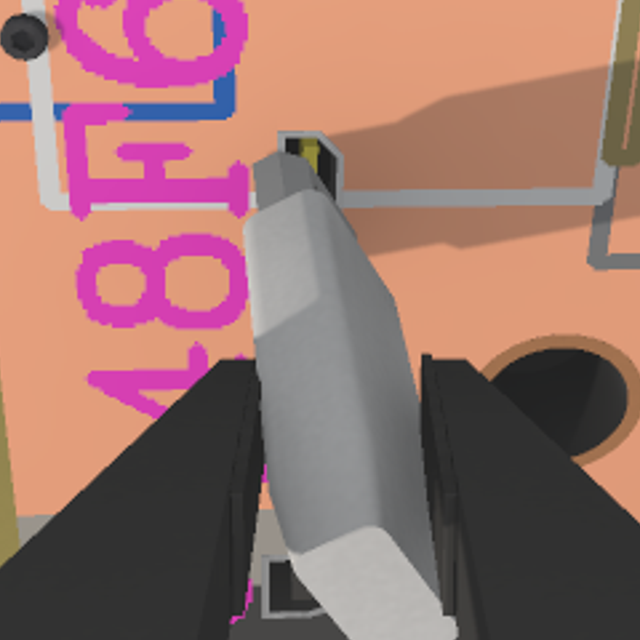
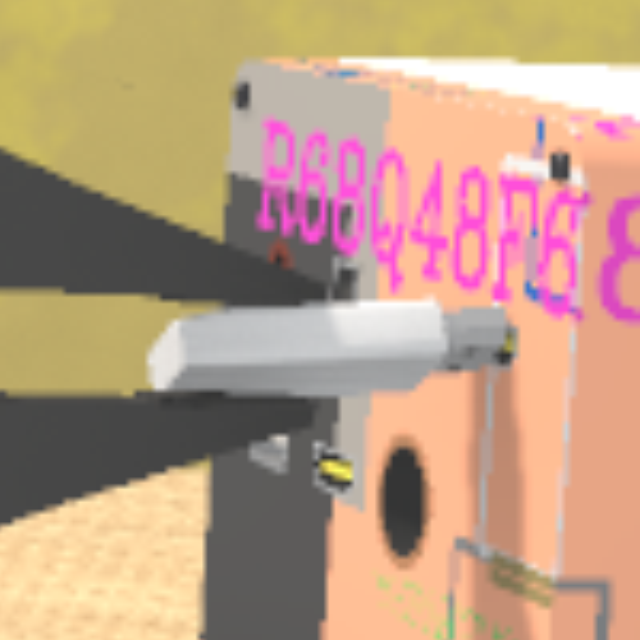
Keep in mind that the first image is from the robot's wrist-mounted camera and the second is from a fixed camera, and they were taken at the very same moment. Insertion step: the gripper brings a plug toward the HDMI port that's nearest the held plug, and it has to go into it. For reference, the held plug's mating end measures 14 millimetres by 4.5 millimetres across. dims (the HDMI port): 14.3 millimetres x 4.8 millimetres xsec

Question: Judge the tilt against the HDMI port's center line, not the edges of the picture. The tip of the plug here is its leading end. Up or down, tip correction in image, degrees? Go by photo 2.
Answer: Down 3°
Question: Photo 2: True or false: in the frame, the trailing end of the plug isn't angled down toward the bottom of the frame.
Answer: False
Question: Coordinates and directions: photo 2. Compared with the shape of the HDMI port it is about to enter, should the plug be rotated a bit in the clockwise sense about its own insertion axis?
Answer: Yes
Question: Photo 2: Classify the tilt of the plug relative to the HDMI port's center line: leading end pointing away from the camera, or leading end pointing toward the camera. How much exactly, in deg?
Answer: 1 degree toward
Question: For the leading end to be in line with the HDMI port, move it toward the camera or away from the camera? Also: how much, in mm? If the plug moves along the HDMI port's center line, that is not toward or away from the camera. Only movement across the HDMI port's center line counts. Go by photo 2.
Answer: 0 mm
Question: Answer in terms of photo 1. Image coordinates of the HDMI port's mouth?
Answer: (310, 202)
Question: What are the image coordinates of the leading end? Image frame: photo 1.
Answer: (310, 205)
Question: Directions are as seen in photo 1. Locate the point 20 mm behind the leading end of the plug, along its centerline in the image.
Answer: (334, 347)
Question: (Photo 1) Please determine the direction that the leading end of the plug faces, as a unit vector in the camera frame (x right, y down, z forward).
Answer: [-0.12, -0.49, 0.87]
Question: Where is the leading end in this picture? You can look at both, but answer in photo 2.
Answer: (489, 342)
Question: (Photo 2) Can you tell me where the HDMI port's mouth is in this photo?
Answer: (492, 342)
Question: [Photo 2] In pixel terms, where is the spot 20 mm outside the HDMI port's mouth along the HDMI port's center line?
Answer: (351, 340)
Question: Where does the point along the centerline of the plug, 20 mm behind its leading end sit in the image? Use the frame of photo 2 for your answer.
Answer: (347, 349)
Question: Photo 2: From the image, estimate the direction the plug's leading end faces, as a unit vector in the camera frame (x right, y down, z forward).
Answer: [0.95, -0.05, 0.29]
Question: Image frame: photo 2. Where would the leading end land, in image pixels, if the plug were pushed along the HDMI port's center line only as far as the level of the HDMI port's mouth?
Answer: (492, 342)
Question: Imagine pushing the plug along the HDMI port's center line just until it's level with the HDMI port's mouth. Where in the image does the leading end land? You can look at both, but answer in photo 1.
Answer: (309, 202)
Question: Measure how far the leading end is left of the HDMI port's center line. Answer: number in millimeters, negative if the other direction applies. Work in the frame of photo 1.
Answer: 0
